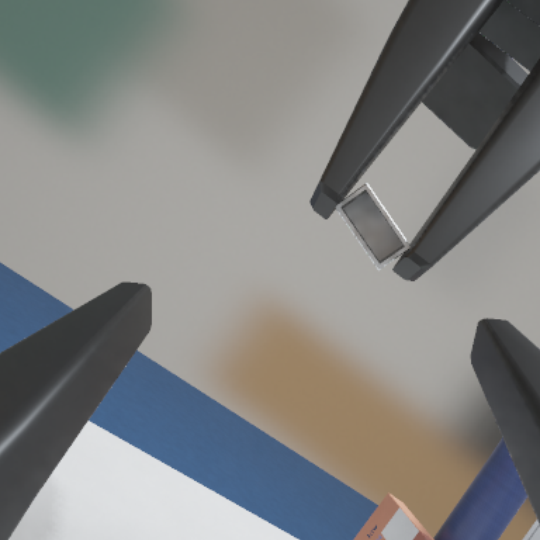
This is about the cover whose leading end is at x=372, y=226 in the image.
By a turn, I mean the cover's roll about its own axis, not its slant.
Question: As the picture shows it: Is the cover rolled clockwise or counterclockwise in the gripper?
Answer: Clockwise
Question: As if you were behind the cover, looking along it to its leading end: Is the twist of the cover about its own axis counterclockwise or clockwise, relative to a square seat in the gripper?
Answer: Counterclockwise
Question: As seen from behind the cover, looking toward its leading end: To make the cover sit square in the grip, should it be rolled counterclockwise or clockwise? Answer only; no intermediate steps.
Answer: Clockwise
